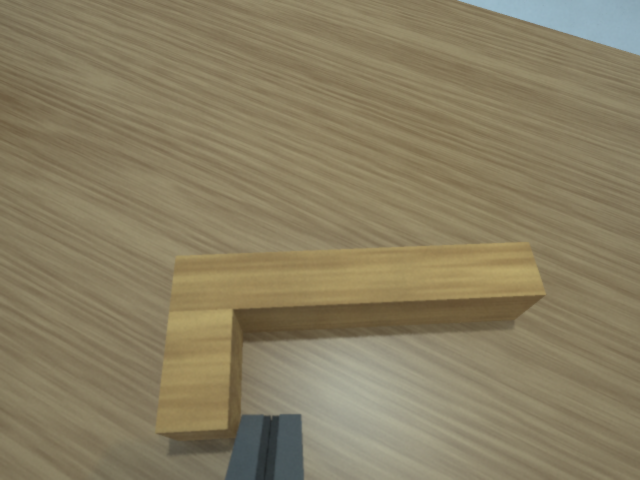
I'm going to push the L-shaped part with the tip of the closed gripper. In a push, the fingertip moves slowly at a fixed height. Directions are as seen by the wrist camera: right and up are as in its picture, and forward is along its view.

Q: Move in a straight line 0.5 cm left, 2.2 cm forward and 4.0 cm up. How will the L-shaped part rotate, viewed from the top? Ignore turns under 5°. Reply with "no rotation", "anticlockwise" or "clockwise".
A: clockwise
